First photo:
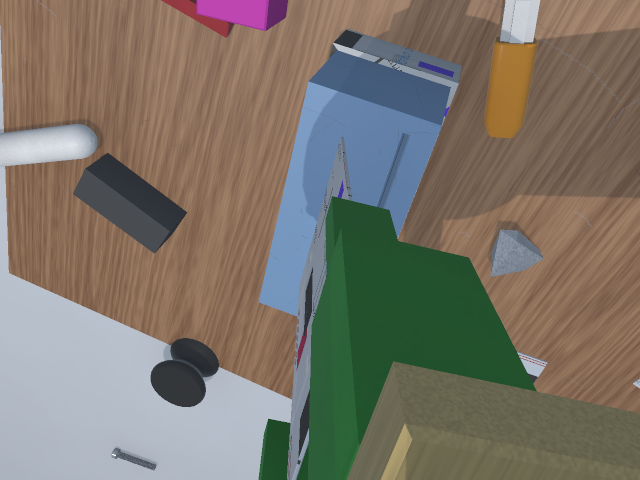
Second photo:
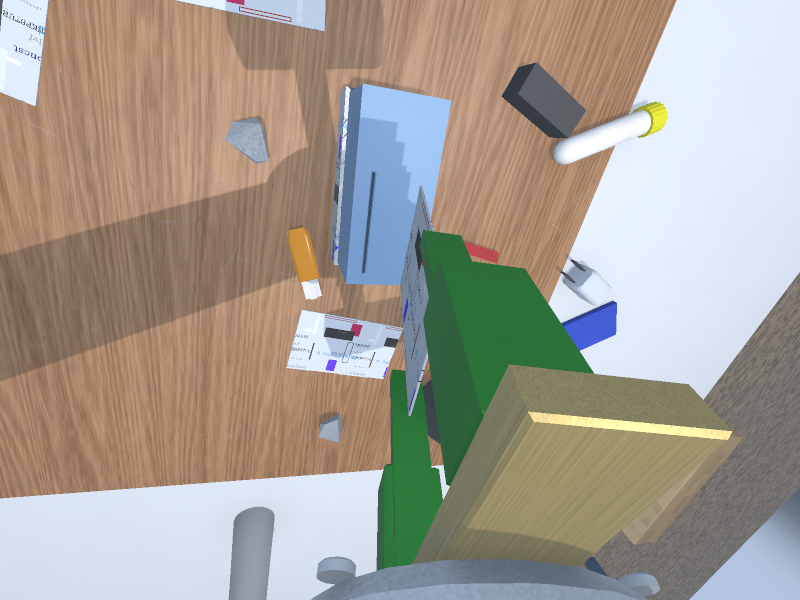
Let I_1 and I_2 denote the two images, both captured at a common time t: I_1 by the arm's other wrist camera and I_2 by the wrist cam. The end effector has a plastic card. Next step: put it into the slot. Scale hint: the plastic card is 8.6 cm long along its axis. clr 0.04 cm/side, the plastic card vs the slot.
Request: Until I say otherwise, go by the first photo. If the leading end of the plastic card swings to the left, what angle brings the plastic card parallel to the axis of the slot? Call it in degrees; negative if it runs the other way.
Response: -12
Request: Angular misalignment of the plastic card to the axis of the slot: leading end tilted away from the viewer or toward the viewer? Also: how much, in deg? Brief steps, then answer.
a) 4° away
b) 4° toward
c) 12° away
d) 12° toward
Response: Leading end at [320, 215]
30 mm back along its center line: [320, 259]
If it were straight, that would be at [292, 268]
The difference has a component of 16.9 px toward the viewer
At about 2.8 px/mm, that's 16.9 / 2.8 = 6.0 mm
Its rear end leans asin(6.0 / 30) = 12° that way, so its leading end points away from the viewer
Final answer: c
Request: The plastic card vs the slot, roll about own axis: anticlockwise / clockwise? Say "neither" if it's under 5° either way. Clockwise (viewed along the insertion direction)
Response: neither
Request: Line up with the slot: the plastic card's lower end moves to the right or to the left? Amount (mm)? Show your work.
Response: Leading end at [320, 215], slot at [381, 204]
Gap along the axis ≈ 20.4 mm
Pushed straight in, it lands at [335, 187]
Its miss has a component of 49.3 px to the left
Scale that way ≈ 2.84 px/mm
Offset = 49.3 / 2.84 = 17.4 mm
Final answer: right, 17.4 mm
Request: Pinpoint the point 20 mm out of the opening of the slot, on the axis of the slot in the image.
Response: [370, 234]
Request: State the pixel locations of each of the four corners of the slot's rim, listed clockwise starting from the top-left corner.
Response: [403, 136], [407, 138], [363, 262], [359, 261]
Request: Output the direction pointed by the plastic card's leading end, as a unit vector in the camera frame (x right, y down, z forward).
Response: [0.00, -0.44, 0.90]
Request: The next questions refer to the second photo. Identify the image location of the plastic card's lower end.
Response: [410, 238]
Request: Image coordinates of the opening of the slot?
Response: [368, 225]
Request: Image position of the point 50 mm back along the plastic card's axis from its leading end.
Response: [417, 293]
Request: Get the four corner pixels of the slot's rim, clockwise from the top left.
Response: [372, 173], [375, 174], [364, 272], [362, 272]
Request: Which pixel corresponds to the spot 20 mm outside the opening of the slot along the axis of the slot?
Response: [376, 235]
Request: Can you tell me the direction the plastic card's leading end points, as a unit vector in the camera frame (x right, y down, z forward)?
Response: [-0.01, -0.57, 0.82]
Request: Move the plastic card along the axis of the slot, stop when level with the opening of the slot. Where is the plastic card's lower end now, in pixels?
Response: [398, 228]
